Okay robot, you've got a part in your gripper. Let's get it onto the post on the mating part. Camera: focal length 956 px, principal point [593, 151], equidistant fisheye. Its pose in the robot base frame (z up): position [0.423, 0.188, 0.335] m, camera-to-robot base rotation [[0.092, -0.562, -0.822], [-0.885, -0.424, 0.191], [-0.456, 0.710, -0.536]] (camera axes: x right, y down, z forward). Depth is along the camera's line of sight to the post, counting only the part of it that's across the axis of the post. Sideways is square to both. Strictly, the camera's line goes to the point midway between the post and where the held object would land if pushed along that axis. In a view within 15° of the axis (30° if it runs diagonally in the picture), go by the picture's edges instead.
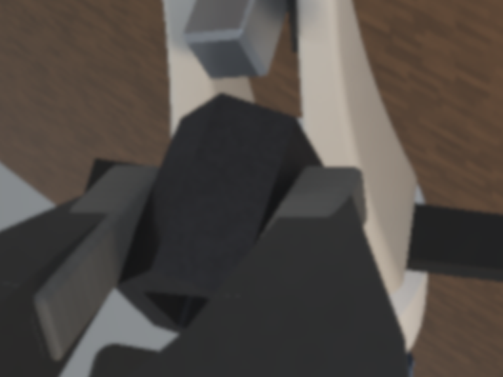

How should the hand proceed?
Swing the part's back end 4° right, pivoting on its leading end. Shift the part 7.1 mm left and 7.6 mm closer to the camera. Then guide it straight on.
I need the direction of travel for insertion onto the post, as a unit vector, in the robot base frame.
[0.01, 0.42, -0.91]
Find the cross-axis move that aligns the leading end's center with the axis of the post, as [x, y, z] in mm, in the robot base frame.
[9.8, 3.3, 1.7]
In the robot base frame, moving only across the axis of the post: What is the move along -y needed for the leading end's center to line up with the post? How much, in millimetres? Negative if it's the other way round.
-3.3
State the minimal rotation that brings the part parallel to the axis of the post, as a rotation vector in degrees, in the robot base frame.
[4, -1, -1]
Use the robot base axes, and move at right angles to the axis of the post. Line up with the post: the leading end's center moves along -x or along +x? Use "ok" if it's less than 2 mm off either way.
+x
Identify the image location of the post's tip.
[223, 59]
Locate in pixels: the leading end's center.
[252, 140]
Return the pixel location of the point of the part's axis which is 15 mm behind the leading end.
[218, 233]
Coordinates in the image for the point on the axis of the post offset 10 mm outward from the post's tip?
[202, 121]
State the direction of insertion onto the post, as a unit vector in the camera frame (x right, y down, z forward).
[0.05, -0.83, 0.56]
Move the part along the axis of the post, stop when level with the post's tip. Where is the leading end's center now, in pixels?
[262, 105]
